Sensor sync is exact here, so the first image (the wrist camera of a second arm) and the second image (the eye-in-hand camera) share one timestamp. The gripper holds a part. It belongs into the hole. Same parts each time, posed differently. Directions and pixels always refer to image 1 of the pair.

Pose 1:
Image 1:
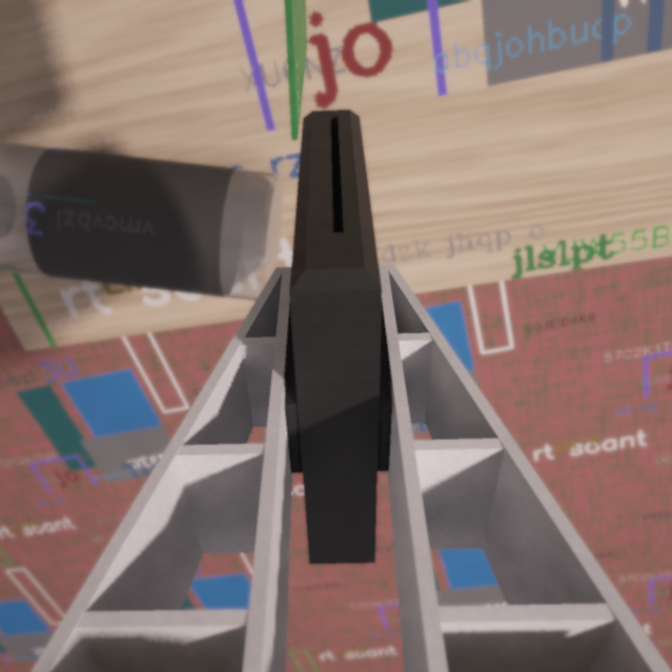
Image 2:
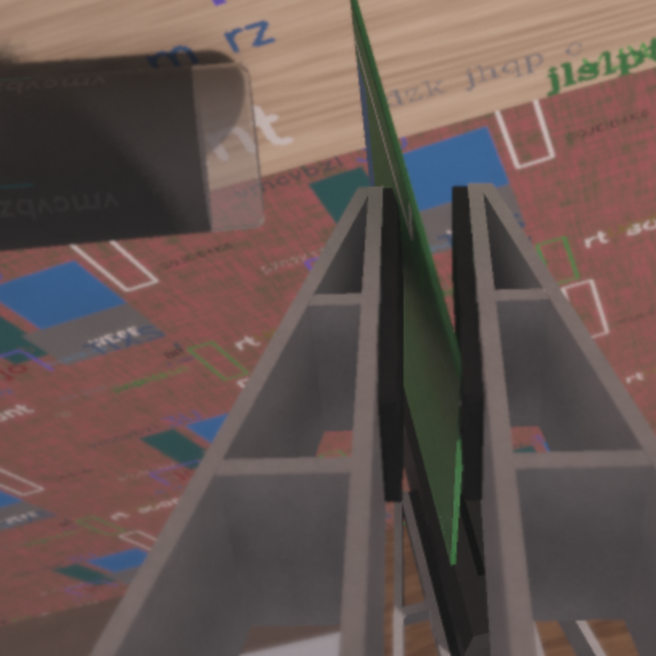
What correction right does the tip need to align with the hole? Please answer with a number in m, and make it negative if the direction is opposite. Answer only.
+0.0056

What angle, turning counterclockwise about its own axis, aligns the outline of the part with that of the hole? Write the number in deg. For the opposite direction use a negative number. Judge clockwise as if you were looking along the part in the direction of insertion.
0

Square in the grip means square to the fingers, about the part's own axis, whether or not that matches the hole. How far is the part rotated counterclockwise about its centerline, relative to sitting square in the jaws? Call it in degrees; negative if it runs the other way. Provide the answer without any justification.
+13

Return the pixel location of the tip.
(300, 84)

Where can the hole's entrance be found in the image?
(336, 164)

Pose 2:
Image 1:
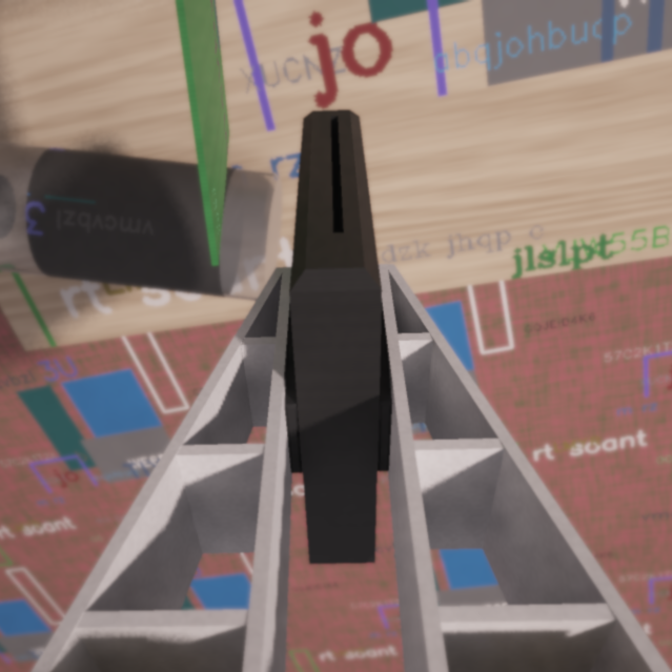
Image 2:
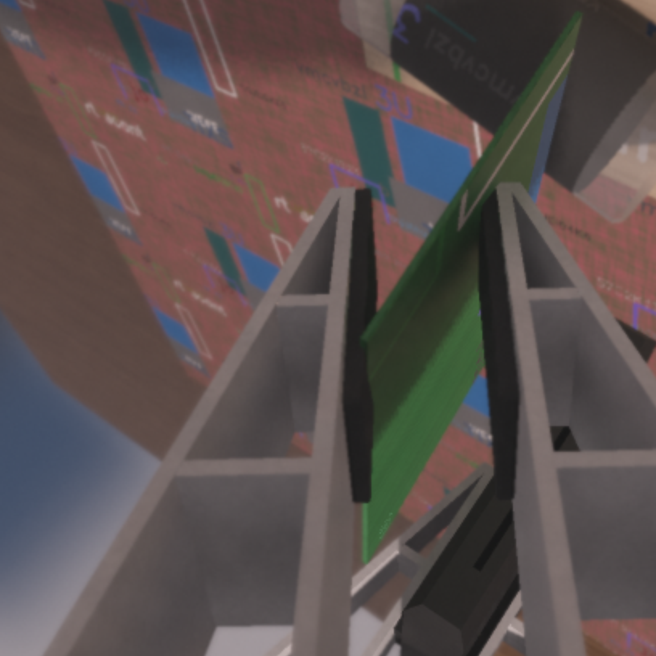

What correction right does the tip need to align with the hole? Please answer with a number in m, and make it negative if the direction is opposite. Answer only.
+0.0198

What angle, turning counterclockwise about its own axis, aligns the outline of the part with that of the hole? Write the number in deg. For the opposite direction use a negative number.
-5

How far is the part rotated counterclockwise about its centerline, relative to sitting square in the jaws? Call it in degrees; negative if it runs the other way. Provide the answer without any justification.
-30

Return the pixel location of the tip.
(222, 187)

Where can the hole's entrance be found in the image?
(336, 164)
